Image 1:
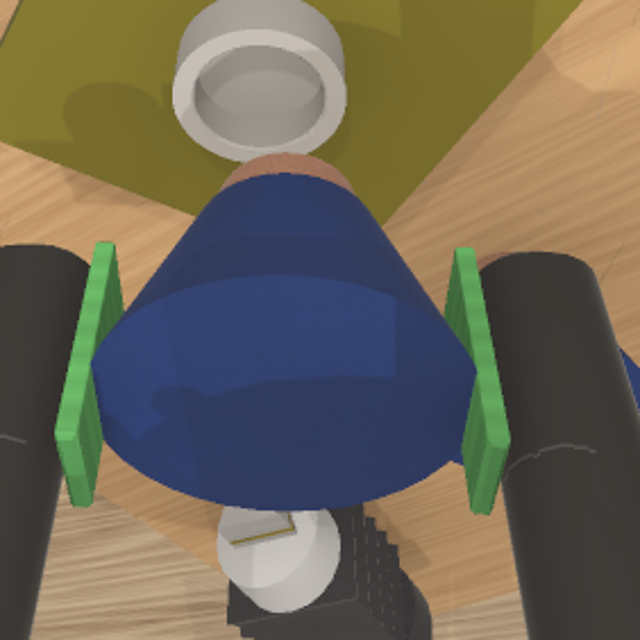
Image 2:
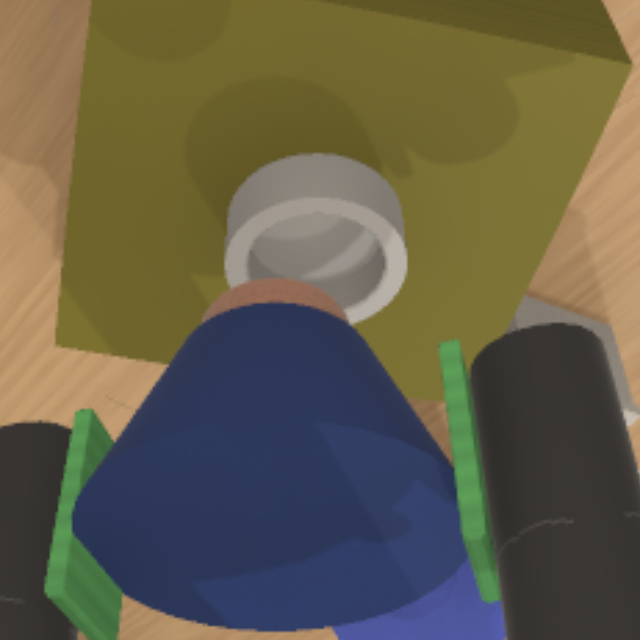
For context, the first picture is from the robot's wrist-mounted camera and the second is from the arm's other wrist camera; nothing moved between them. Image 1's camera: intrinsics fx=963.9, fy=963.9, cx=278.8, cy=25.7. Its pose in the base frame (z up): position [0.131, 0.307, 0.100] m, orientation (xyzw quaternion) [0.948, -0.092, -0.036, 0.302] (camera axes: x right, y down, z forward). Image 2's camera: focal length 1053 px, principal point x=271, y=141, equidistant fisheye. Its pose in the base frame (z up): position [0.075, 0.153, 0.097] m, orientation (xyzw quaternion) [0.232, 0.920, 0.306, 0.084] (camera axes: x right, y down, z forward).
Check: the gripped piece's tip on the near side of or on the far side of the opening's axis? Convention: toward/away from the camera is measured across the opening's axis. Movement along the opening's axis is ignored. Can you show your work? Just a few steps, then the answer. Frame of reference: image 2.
Image 2: tip at x=275, y=328, opening at x=316, y=267
Image 1: tip at x=286, y=201, opening at x=259, y=100
Let g be the gap along the axis, d the offset away from image 2's camera, and s the offset to the right in image 2
s ≈ -4.7 mm
In image 2 it looks 6.5 mm out along the axis: 0.69 g + 0.72 d + 0.02 s = 6.5
In image 1 it looks 11.7 mm out along the axis: 0.64 g - 0.75 d - 0.18 s = 11.7
Solving: g = 13.0 mm, d = -3.3 mm
Answer: Near side

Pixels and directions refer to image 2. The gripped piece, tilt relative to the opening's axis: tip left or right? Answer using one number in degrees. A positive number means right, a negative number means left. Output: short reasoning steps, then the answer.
Tip at x=275, y=328
20 mm back along its center line: x=275, y=481
If it were straight, that would be at x=273, y=481
The difference has a component of 2.1 px right
At about 10.52 px/mm, that's 2.1 / 10.52 = 0.2 mm
Its back end leans asin(0.2 / 20) = 1° that way, so its tip points left
Answer: -1
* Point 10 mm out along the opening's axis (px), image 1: x=256, y=154
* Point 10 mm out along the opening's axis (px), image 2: x=317, y=329
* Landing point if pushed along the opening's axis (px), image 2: x=276, y=247
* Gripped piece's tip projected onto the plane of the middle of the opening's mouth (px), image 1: x=287, y=127

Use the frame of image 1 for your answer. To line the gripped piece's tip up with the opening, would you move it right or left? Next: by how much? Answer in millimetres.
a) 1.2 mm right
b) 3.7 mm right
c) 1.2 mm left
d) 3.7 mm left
d

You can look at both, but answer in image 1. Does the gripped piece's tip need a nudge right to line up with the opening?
No
